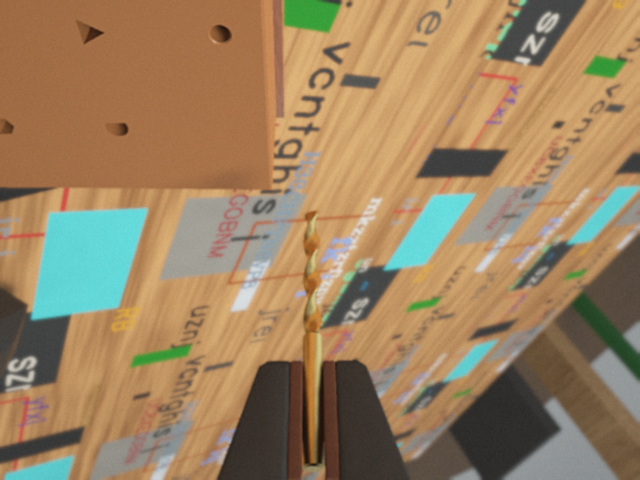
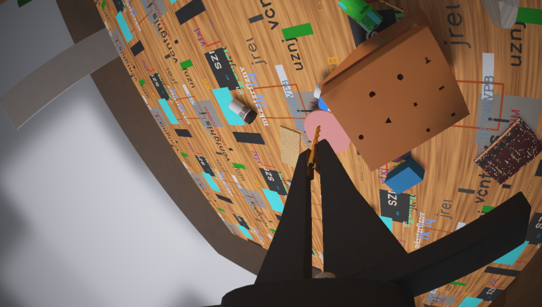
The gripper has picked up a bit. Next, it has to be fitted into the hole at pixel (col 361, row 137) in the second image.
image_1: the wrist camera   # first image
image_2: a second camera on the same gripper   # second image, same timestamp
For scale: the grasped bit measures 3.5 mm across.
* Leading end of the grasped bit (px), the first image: (311, 213)
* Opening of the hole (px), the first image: (220, 34)
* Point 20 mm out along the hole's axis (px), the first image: (209, 104)
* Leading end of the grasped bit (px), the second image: (318, 127)
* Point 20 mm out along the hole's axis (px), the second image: (363, 148)
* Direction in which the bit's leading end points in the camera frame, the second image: [0.25, -0.45, 0.86]
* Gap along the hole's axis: 18.9 mm
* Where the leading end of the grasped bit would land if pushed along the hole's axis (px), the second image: (320, 118)
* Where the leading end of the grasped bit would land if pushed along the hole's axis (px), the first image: (311, 149)

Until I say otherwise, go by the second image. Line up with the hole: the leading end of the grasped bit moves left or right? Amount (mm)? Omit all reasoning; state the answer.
Right, 30.6 mm

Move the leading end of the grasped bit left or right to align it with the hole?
Right

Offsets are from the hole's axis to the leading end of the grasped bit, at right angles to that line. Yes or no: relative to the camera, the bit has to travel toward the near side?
No

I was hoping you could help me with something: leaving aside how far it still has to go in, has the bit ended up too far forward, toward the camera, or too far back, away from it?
forward

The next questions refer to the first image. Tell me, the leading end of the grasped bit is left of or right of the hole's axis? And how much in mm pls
Right, 20.0 mm

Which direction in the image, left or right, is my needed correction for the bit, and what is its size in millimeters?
Left, 20.0 mm

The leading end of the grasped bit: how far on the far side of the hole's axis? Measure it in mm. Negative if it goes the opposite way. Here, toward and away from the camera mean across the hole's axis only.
28.1

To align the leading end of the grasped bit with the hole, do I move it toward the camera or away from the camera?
Toward
